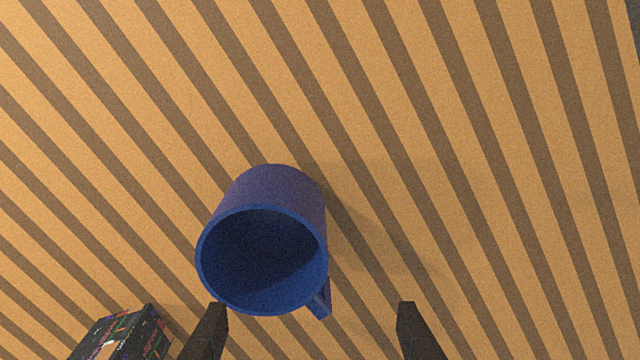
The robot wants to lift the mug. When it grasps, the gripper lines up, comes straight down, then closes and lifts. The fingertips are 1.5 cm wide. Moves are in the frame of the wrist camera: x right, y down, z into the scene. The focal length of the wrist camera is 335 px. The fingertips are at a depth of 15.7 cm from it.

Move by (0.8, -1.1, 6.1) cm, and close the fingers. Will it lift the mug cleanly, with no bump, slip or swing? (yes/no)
yes
